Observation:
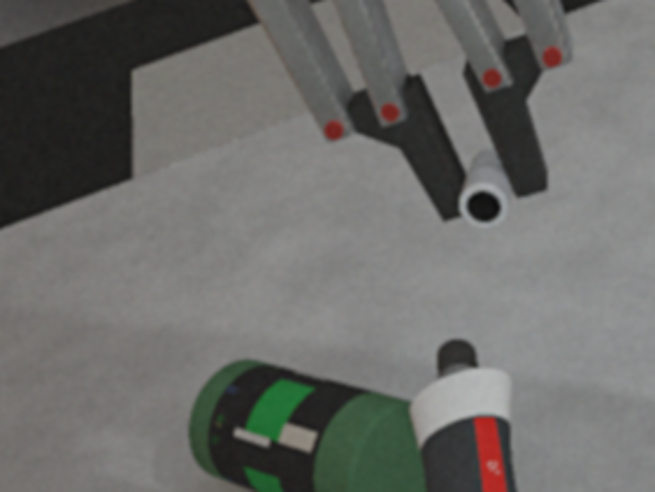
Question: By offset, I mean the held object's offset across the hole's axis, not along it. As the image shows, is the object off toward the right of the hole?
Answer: Yes
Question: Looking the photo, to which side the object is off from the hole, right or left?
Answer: Right
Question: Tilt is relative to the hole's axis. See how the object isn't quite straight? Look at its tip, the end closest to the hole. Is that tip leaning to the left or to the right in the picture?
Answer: Left
